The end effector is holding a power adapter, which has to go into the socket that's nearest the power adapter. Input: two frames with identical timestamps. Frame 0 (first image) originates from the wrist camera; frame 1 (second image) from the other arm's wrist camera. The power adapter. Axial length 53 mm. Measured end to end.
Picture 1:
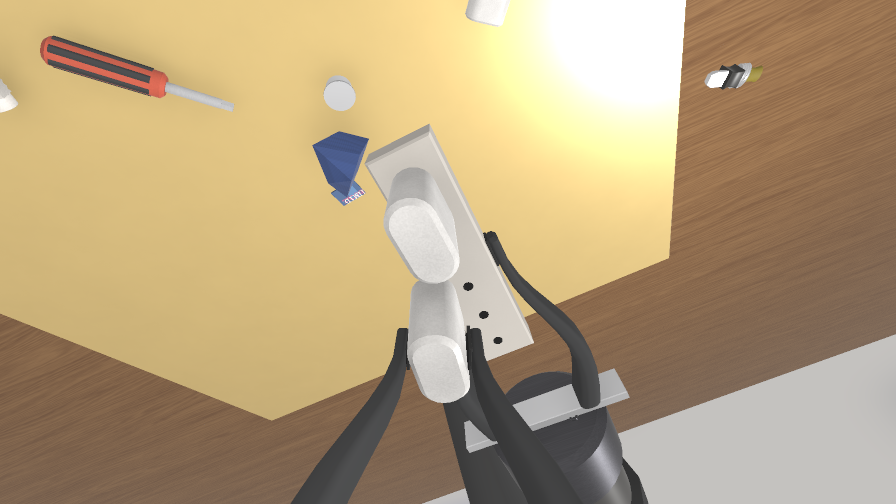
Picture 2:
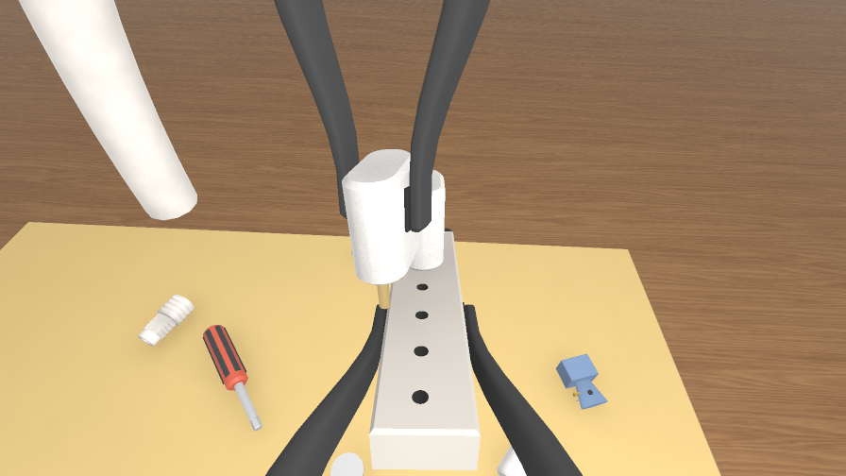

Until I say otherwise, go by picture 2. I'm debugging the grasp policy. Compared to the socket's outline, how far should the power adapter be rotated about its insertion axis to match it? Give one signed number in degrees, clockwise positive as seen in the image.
-13°
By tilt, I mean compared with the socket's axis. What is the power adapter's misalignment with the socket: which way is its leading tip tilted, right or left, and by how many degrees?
Right, 2 degrees
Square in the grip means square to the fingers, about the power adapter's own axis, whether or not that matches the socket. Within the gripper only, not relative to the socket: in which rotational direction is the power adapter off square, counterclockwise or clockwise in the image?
Counterclockwise
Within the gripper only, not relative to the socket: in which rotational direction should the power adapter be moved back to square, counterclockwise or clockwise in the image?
Clockwise
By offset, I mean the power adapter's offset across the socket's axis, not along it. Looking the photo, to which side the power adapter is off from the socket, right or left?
Left
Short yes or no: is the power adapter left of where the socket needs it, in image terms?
Yes
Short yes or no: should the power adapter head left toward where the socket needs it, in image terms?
No
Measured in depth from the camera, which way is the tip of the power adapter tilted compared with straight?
Away from the camera
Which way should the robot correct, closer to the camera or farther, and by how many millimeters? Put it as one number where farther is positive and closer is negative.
-1 mm
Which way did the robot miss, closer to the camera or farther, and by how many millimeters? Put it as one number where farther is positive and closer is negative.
+1 mm
